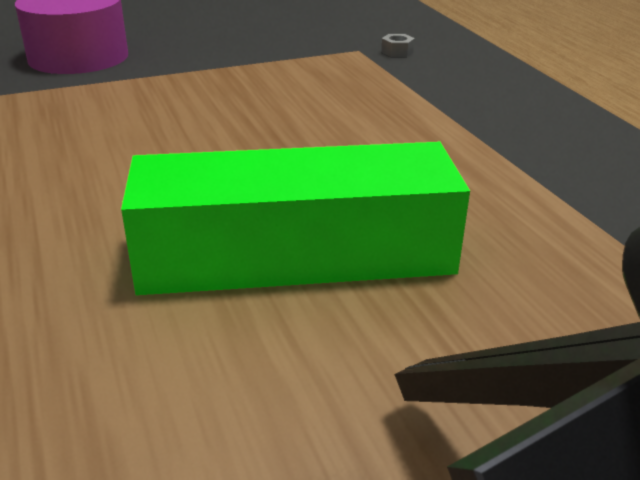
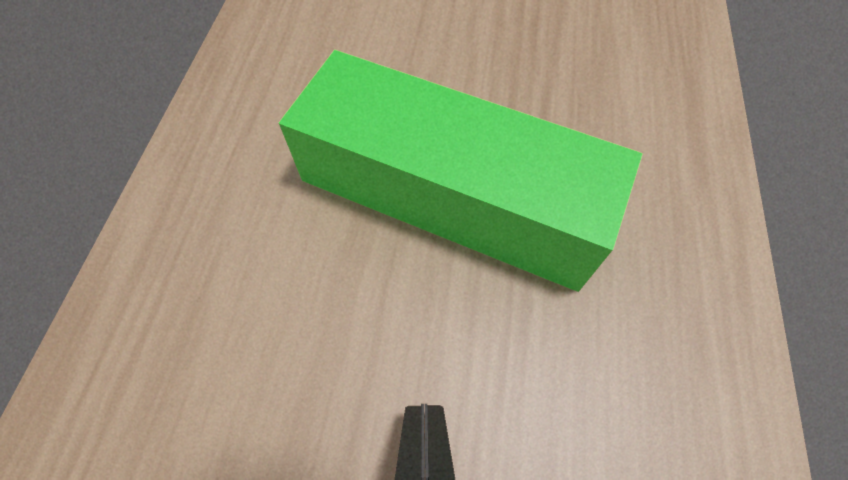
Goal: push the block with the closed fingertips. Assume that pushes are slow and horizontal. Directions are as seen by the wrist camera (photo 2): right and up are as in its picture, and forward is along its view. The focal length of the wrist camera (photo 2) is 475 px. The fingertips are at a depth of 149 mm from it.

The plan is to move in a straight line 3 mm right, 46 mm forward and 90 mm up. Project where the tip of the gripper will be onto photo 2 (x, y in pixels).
(431, 153)

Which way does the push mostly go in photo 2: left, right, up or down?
up

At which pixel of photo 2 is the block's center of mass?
(454, 168)

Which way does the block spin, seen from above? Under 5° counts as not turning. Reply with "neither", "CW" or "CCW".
CW

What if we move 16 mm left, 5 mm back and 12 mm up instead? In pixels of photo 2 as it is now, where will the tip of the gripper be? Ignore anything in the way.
(373, 380)
